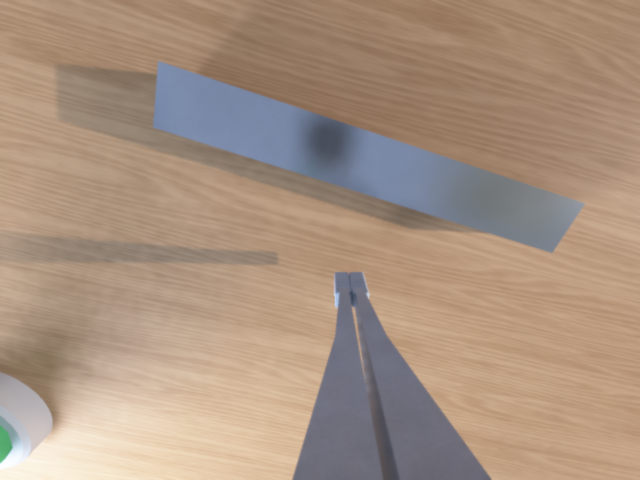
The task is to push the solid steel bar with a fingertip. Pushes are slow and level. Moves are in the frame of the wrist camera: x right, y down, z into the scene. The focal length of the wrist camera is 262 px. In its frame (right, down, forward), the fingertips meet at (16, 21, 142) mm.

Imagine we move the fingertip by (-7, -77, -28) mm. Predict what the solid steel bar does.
It slides, and turns clockwise by about 15° (seen from above).

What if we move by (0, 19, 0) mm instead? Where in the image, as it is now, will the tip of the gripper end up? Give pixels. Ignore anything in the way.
(348, 312)

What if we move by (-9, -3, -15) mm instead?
(333, 276)

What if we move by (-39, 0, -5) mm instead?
(275, 280)
